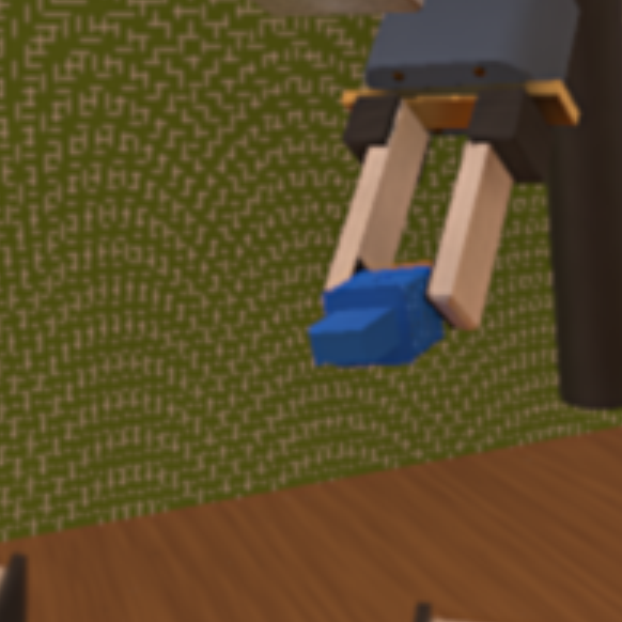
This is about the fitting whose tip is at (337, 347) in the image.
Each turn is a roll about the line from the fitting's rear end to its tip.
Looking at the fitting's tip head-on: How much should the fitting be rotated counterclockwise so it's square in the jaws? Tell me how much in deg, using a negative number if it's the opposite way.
-5.2

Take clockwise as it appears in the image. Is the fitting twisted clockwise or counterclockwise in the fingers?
counterclockwise
